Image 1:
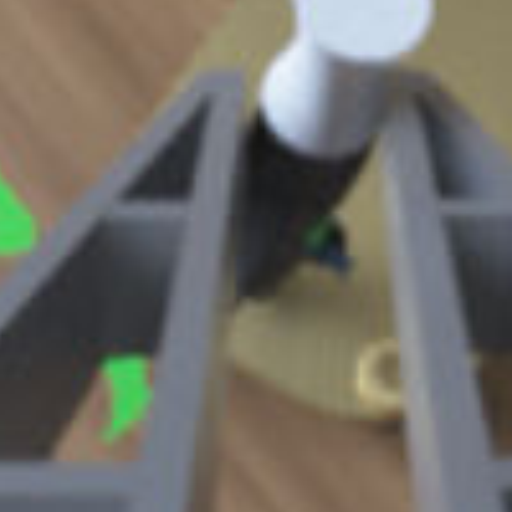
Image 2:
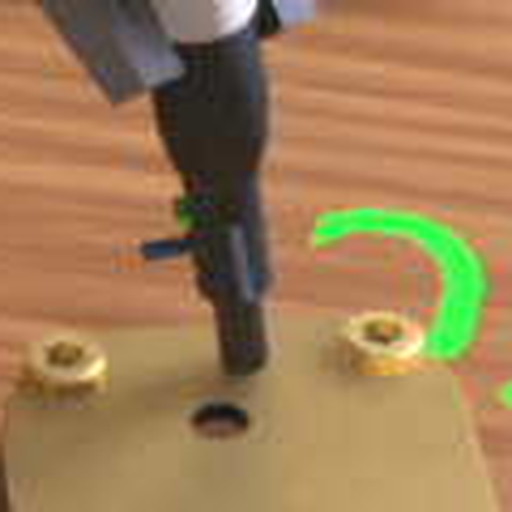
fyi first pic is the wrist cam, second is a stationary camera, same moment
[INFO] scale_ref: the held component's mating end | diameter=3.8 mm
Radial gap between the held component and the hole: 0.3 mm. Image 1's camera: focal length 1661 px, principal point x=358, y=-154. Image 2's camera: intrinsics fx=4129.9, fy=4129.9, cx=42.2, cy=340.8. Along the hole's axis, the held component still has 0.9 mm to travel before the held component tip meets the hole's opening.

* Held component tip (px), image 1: x=257, y=280
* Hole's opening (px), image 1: x=322, y=240
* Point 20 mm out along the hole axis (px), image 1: x=322, y=148
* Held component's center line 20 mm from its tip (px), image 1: x=291, y=187
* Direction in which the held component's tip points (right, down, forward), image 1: [-0.18, 0.55, 0.81]
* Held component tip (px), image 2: x=244, y=360
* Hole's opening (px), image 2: x=219, y=421
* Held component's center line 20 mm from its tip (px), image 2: x=218, y=165
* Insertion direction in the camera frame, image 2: [0.02, 0.79, 0.61]
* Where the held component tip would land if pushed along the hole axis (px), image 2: x=244, y=369
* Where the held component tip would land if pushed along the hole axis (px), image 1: x=257, y=283
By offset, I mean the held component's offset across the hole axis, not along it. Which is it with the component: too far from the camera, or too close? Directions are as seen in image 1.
Too close to the camera, 3.5 mm.
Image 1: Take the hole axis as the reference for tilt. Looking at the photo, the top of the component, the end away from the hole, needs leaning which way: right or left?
left
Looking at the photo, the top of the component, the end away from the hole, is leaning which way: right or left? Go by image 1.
right
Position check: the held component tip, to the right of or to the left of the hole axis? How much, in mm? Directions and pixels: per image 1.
Left, 5.6 mm
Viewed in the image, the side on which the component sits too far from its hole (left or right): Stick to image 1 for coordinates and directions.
Left
